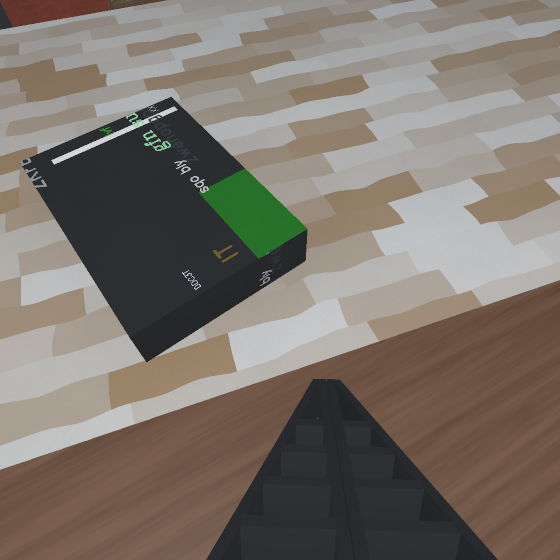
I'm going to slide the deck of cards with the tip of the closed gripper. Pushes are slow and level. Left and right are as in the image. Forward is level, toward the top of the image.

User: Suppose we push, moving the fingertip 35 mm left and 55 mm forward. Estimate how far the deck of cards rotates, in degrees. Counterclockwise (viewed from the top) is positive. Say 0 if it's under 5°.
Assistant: 8

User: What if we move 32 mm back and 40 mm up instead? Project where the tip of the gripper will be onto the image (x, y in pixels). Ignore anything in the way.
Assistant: [354, 509]
